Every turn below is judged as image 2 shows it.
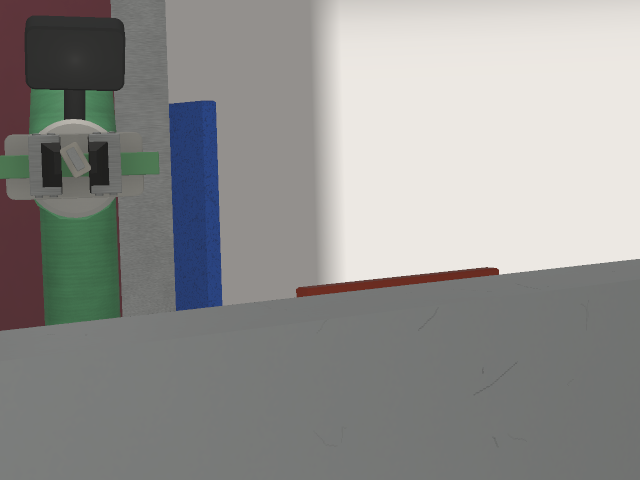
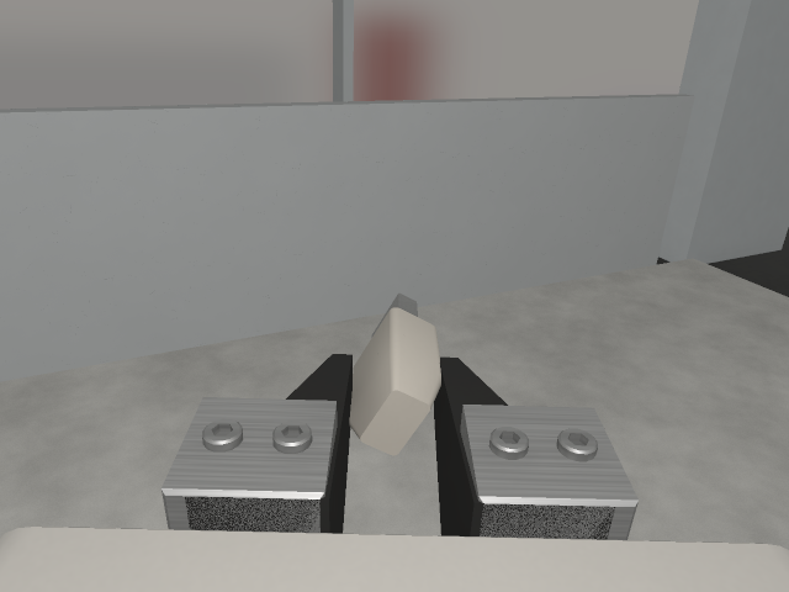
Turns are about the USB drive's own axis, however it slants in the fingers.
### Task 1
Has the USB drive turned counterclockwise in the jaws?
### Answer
No
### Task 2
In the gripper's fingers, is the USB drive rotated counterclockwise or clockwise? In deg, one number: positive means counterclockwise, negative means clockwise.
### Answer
-27.5
